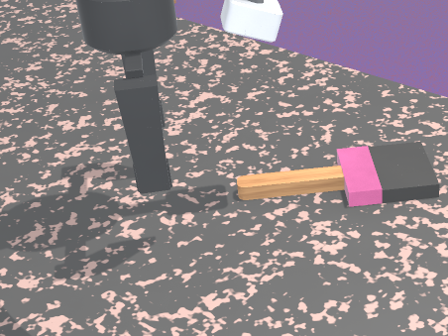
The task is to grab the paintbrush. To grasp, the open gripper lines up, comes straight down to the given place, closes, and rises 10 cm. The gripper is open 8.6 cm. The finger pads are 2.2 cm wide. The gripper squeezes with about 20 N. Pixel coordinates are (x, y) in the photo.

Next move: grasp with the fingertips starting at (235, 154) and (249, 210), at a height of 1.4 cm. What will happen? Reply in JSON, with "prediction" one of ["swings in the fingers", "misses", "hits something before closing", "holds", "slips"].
{"prediction": "misses"}
